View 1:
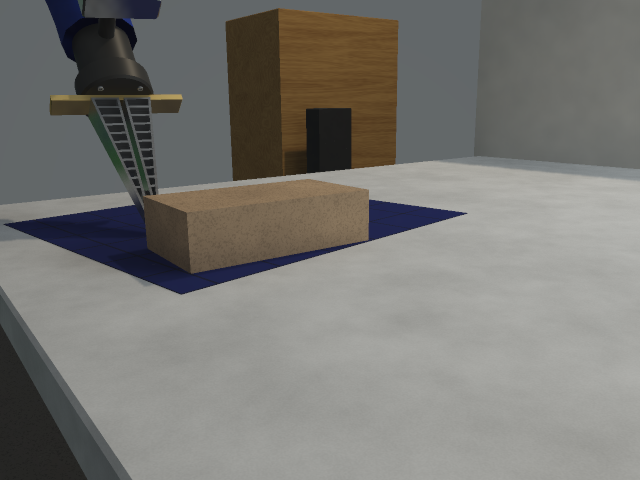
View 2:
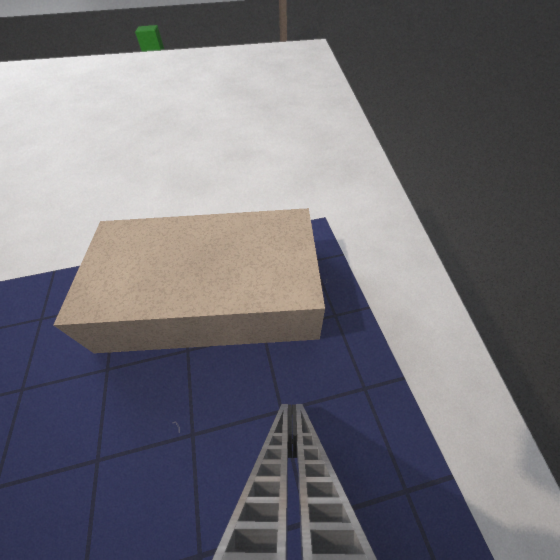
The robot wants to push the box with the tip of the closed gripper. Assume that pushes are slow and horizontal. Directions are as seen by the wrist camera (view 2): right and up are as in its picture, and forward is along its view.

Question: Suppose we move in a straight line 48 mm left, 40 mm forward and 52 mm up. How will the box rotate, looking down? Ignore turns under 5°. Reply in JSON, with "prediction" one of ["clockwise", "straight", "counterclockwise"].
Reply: {"prediction": "straight"}

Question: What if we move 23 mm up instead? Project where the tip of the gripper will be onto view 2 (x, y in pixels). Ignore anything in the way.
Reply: (292, 370)

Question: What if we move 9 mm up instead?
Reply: (292, 396)

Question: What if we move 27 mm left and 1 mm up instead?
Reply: (240, 413)
